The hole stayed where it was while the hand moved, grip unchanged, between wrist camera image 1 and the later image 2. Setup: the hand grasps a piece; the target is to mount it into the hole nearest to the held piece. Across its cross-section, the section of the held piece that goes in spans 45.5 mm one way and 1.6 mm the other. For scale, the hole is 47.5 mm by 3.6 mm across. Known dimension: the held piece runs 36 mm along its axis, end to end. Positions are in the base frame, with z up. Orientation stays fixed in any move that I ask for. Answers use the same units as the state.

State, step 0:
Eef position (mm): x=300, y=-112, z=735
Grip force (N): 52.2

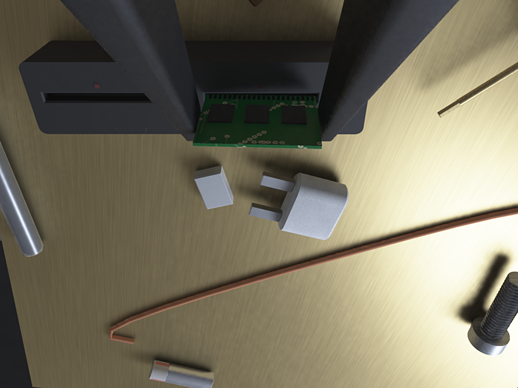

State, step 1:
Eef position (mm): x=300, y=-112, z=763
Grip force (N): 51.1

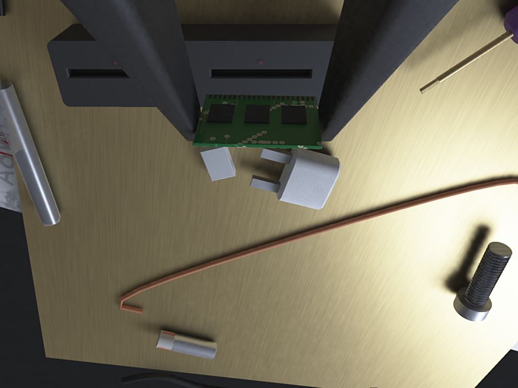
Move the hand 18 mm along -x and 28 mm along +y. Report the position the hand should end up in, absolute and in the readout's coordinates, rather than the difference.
x=282, y=-84, z=763
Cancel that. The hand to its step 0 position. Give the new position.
x=300, y=-112, z=735
